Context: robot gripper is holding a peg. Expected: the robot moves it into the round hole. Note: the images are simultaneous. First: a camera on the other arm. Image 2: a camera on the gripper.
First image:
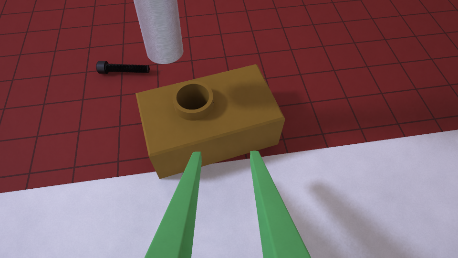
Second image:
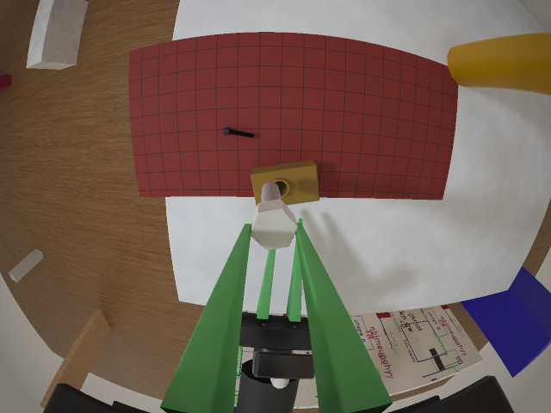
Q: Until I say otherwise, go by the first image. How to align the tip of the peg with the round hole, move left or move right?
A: right
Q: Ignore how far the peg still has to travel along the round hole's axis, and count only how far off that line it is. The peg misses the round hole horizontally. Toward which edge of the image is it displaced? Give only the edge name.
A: left
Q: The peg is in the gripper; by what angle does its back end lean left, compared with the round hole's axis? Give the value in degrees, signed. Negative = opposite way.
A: -1.8
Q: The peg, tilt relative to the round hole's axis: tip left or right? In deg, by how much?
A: left, 1.8°
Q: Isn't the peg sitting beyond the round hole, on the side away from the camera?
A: Yes
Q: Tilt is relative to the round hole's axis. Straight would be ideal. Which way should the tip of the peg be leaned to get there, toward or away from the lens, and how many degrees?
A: Away from the lens, 3.6°
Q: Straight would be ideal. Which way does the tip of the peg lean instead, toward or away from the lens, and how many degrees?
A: Toward the lens, 3.6°
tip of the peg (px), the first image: [165, 51]
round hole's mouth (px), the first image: [192, 96]
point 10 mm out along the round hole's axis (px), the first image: [190, 84]
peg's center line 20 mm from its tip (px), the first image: [158, 15]
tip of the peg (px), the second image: [270, 190]
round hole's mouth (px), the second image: [279, 188]
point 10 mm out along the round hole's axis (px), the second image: [279, 191]
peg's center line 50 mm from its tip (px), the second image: [271, 206]
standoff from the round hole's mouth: 2.76 cm
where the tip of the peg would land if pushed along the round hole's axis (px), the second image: [270, 182]
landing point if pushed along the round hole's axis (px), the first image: [173, 88]
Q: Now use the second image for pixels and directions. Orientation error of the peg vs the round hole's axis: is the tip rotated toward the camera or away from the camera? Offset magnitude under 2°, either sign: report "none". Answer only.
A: away
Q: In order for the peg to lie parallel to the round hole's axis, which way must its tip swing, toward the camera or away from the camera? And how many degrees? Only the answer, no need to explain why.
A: toward, 3.6°
